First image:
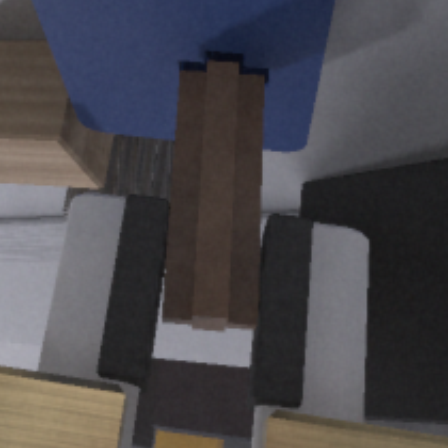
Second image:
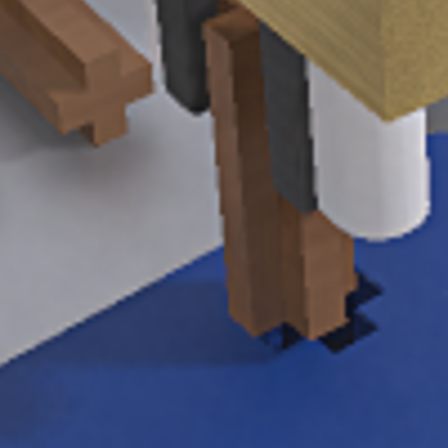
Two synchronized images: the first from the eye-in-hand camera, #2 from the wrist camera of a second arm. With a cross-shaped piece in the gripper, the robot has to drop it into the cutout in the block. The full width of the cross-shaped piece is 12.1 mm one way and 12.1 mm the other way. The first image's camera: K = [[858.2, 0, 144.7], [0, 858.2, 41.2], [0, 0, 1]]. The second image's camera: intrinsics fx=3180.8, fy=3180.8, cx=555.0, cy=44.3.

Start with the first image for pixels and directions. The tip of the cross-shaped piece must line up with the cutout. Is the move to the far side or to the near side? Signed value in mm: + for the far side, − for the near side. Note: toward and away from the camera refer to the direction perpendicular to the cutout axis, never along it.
3

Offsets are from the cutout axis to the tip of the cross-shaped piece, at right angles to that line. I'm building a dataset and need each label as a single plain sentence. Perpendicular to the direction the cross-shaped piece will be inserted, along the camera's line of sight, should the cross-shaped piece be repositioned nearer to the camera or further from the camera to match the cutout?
It should be repositioned further from the camera.

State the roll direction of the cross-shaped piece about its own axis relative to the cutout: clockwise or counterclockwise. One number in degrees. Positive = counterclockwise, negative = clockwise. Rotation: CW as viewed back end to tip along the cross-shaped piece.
-2.9

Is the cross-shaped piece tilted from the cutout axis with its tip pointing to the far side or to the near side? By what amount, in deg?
2.6 degrees to the near side

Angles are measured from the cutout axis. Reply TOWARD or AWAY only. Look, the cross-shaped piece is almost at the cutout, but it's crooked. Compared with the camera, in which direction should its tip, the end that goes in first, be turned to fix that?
AWAY

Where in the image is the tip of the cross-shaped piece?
[221, 79]

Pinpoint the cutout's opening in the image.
[224, 73]

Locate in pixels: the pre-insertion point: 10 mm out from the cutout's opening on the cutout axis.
[217, 135]

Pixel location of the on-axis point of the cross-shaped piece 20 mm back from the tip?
[214, 214]

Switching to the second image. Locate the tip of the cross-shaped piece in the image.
[293, 302]

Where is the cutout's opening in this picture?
[315, 306]

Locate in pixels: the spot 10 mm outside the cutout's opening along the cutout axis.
[309, 230]

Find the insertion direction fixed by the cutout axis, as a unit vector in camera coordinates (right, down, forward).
[0.01, 0.79, 0.61]

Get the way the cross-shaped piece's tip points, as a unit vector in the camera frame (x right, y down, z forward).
[0.02, 0.84, 0.54]

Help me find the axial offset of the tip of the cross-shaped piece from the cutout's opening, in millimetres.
2

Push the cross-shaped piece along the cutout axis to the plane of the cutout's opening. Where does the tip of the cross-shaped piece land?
[294, 319]

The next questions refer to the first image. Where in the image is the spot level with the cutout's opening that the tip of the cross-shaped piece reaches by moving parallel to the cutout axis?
[223, 65]

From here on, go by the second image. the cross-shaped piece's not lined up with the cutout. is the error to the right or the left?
to the left

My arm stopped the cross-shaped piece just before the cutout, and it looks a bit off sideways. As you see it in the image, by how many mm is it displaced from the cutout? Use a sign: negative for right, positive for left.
+2 mm

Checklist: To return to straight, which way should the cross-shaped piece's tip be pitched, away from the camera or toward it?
The tip should be pitched 4.6° away from the camera.

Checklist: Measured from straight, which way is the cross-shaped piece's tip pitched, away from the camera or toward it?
The tip is pitched 4.6° toward the camera.
